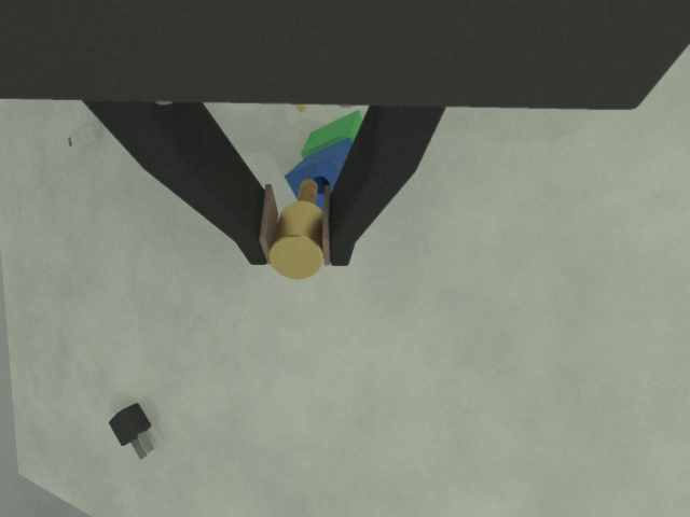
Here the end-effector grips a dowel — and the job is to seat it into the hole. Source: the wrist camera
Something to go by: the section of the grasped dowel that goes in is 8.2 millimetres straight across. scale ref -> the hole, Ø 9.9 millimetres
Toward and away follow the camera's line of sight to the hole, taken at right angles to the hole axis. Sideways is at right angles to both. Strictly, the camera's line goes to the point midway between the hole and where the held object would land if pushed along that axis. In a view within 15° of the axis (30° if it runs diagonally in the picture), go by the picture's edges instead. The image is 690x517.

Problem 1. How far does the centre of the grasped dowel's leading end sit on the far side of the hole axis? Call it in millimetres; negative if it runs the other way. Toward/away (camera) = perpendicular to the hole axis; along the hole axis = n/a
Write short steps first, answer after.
Tip at (309, 187), hole at (321, 185)
Gap along the axis ≈ 15.3 mm
Pushed straight in, it lands at (320, 175)
Its miss has a component of 6.4 px toward the camera
Scale that way ≈ 1.71 px/mm
Offset = 6.4 / 1.71 = 3.7 mm
So: -3.7
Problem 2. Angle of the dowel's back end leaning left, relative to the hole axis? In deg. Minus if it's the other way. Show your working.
Tip at (309, 187)
50 mm back along its center line: (298, 242)
If it were straight, that would be at (261, 237)
The difference has a component of 30.9 px right
At about 2.67 px/mm, that's 30.9 / 2.67 = 11.6 mm
Its back end leans asin(11.6 / 50) = 13° that way, so its tip points left
So: -13
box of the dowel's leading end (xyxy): [300, 179, 317, 195]
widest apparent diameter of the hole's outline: 20 px
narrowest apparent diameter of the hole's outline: 17 px
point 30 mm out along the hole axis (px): (298, 210)
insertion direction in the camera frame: [0.29, -0.51, 0.81]
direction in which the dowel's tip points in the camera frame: [0.00, -0.55, 0.84]
